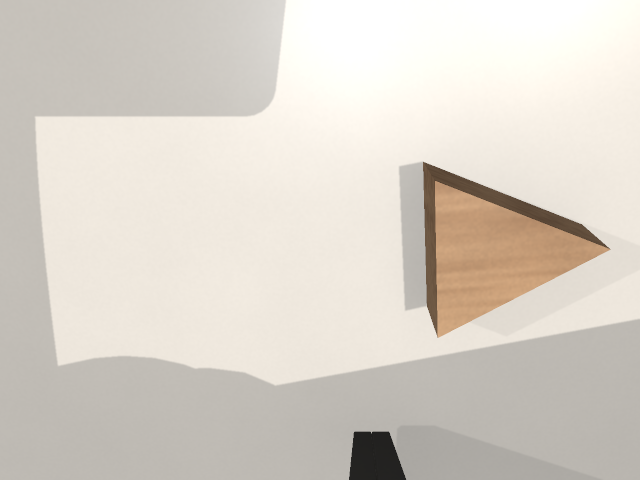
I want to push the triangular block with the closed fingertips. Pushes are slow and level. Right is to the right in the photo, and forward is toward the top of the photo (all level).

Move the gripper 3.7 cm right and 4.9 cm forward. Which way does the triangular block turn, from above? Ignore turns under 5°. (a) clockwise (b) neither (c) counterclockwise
c

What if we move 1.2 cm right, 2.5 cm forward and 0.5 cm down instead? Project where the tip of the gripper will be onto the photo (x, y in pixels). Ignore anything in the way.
(431, 346)
